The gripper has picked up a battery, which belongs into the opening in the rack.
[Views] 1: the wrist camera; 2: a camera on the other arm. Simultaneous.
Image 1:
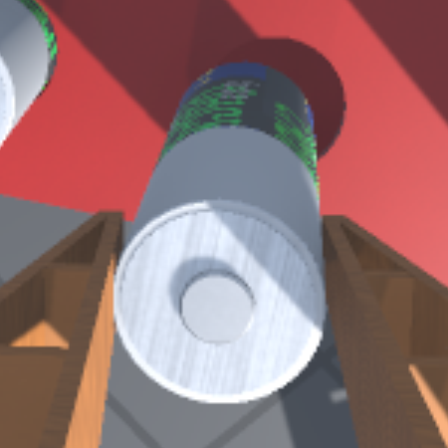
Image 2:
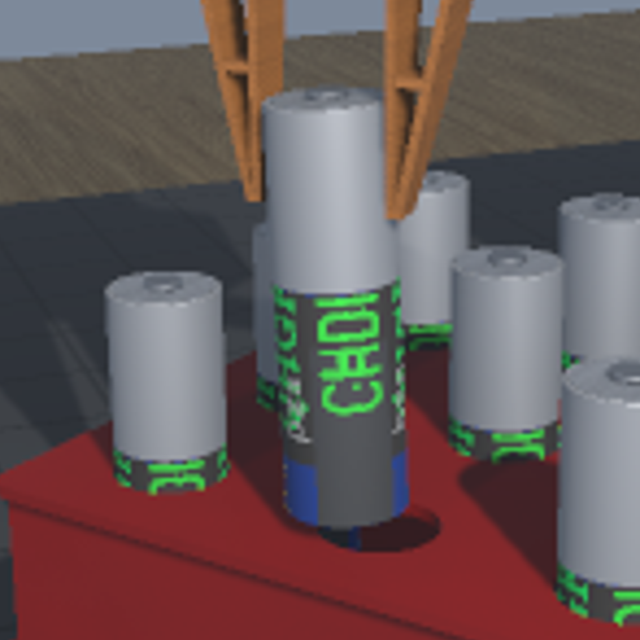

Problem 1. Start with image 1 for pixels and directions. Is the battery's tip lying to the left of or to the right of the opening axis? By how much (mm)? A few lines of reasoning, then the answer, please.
Tip at (244, 129), opening at (274, 106)
Gap along the axis ≈ 4.2 mm
Pushed straight in, it lands at (244, 122)
Its miss has a component of 30.0 px to the left
Scale that way ≈ 6.49 px/mm
Offset = 30.0 / 6.49 = 4.6 mm
=> Left, 4.6 mm
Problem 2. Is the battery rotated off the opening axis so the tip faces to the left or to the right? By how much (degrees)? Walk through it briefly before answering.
Tip at (244, 129)
50 mm back along its center line: (227, 236)
If it were straight, that would be at (244, 237)
The difference has a component of 17.4 px to the left
At about 8.91 px/mm, that's 17.4 / 8.91 = 2.0 mm
Its back end leans asin(2.0 / 50) = 2° that way, so its tip points to the right
=> Right, 2°
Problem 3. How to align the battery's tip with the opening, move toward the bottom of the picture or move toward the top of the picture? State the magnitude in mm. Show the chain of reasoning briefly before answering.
Tip at (244, 129), opening at (274, 106)
Gap along the axis ≈ 4.2 mm
Pushed straight in, it lands at (244, 122)
Its miss has a component of 16.8 px toward the bottom of the picture
Scale that way ≈ 6.29 px/mm
Offset = 16.8 / 6.29 = 2.7 mm
=> Up, 2.7 mm
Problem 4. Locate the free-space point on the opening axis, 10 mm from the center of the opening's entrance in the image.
(276, 121)
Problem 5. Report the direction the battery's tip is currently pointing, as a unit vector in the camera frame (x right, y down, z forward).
[0.13, -0.17, 0.98]
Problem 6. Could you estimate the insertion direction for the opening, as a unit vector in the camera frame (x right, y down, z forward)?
[0.10, -0.17, 0.98]
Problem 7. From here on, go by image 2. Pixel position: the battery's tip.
(347, 504)
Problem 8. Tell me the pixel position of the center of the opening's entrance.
(378, 525)
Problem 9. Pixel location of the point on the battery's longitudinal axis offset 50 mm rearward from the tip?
(333, 219)
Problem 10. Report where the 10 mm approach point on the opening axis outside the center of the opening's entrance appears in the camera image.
(378, 471)
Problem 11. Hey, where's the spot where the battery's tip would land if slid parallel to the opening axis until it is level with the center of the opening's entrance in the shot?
(347, 526)
